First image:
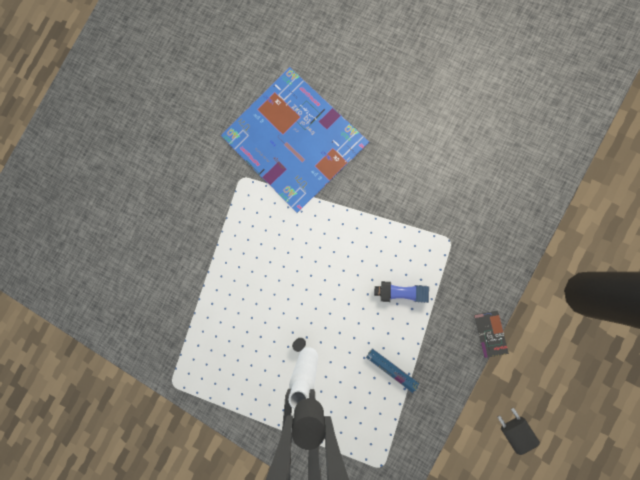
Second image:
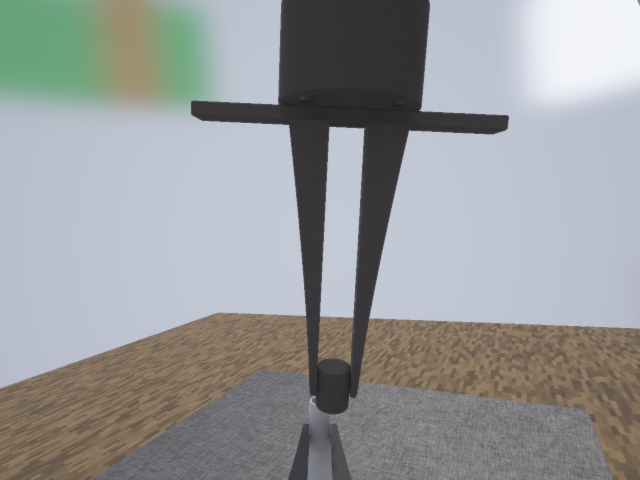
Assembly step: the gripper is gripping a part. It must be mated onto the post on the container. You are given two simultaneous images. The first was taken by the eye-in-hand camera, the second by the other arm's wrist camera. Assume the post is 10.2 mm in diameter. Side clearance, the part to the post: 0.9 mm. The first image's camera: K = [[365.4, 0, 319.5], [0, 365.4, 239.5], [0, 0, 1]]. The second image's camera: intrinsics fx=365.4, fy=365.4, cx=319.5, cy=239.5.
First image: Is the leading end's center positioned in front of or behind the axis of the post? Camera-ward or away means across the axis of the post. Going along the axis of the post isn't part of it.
Behind
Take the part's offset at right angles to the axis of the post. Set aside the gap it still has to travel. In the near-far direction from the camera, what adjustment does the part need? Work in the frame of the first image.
Move it nearer the camera.
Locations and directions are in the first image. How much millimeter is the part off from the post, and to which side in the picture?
6.8 mm to the right
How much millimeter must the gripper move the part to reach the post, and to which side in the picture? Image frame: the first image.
6.8 mm to the left
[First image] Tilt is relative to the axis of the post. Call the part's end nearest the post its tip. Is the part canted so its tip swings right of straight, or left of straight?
Left
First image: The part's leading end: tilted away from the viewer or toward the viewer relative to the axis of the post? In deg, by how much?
Toward, 5.0°
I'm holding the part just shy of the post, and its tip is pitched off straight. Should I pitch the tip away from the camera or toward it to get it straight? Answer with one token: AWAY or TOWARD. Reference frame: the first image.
AWAY
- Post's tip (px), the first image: [298, 399]
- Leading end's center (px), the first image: [308, 412]
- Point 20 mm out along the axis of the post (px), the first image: [294, 414]
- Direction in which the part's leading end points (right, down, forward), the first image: [-0.02, -0.02, 1.00]
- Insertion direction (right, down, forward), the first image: [0.03, 0.08, 1.00]
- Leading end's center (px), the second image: [332, 404]
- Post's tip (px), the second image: [319, 400]
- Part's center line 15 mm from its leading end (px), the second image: [333, 375]
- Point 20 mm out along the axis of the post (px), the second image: [319, 360]
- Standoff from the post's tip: 1.0 mm
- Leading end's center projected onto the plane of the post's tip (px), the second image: [332, 406]
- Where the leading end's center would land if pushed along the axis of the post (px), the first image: [309, 412]
